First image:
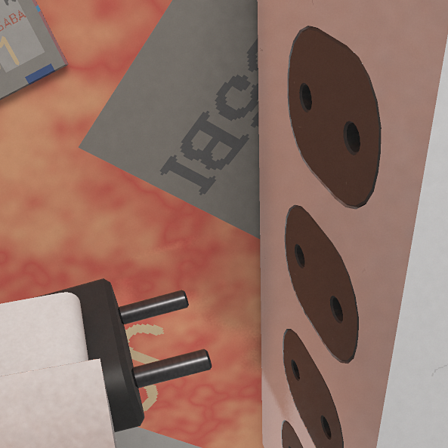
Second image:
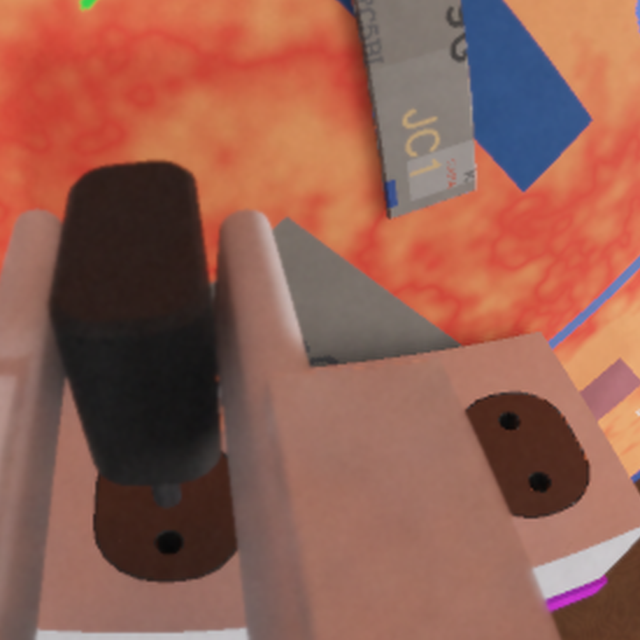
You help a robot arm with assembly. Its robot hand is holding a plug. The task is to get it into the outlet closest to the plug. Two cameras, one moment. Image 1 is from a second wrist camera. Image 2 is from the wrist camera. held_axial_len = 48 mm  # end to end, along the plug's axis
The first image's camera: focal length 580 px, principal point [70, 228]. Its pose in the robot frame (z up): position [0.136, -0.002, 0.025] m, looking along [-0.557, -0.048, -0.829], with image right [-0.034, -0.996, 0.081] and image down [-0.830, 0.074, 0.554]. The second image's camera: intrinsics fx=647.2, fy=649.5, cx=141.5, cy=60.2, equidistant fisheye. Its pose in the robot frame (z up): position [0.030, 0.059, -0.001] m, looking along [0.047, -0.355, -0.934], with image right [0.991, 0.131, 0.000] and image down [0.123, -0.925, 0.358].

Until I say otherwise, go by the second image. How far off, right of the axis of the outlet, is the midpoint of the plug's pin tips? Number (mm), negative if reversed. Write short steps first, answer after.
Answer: Tip at [166, 451], outlet at [167, 503]
Gap along the axis ≈ 28.8 mm
Pushed straight in, it lands at [166, 527]
Its miss has a component of 1.4 px left
Scale that way ≈ 4.99 px/mm
Offset = 1.4 / 4.99 = 0.3 mm
=> -0.3
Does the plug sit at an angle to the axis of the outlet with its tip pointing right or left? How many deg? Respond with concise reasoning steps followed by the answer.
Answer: Tip at [166, 451]
30 mm back along its center line: [145, 331]
If it were straight, that would be at [165, 330]
The difference has a component of 19.7 px left
At about 7.26 px/mm, that's 19.7 / 7.26 = 2.7 mm
Its tail end leans asin(2.7 / 30) = 5° that way, so its tip points right
=> 5 degrees right
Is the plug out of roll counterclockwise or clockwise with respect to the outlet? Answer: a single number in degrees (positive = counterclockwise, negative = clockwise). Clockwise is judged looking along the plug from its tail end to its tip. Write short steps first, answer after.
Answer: Across its tip, its midline runs from [153, 452] to [178, 450]
Matched to the outlet, that would run from [153, 452] to [178, 450]
So it's rolled about 0°
=> 0
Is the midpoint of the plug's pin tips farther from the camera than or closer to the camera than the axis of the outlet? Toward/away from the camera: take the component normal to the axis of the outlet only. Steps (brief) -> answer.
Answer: The second image: tip at [166, 451], outlet at [167, 503]
The first image: tip at [197, 326], outlet at [316, 281]
Let g be the gap along the axis, d the offset away from the second image's camera, and s the offset to the right in the second image
s ≈ -0.3 mm
In the second image it looks 9.1 mm out along the axis: 0.5 g + 0.87 d = 9.1
In the first image it looks 25.9 mm out along the axis: 0.95 g + 0.23 d - 0.23 s = 25.9
Solving: g = 28.6 mm, d = -6.0 mm
=> Closer
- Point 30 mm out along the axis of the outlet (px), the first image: [185, 307]
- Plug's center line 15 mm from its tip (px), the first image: [131, 344]
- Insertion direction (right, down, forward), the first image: [0.98, -0.20, -0.04]
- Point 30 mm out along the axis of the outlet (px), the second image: [167, 420]
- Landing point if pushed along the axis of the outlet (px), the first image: [328, 300]
